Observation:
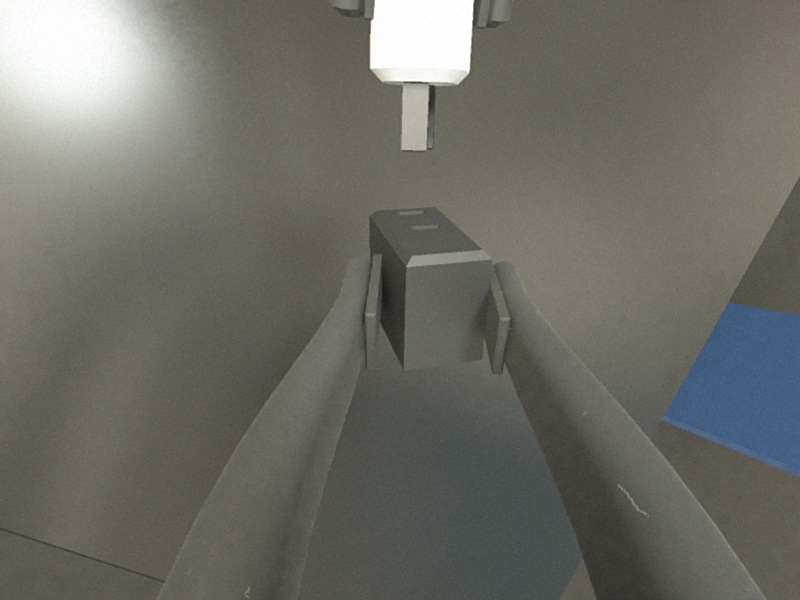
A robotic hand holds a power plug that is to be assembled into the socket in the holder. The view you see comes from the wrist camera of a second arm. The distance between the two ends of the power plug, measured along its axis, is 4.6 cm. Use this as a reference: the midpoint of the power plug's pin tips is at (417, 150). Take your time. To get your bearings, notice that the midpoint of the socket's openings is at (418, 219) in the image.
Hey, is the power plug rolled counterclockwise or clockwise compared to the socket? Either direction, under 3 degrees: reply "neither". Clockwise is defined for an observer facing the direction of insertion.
clockwise
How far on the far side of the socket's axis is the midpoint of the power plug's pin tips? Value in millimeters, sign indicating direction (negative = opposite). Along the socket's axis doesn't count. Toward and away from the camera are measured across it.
2.9
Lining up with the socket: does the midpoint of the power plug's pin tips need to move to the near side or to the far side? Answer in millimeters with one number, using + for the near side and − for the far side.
2.9
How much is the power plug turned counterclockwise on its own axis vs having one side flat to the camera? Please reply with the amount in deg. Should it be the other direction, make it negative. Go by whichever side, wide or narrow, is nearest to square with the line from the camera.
-8
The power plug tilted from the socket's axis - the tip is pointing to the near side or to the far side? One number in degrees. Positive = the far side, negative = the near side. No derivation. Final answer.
-8
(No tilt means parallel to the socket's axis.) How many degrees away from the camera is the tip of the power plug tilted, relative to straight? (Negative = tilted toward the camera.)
-8°
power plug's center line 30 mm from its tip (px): (422, 23)
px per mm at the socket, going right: 3.7
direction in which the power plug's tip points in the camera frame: [-0.03, 0.95, 0.31]
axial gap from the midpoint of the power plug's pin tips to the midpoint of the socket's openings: 18.0 mm
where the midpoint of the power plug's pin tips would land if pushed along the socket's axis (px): (415, 216)
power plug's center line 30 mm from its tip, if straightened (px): (422, 21)
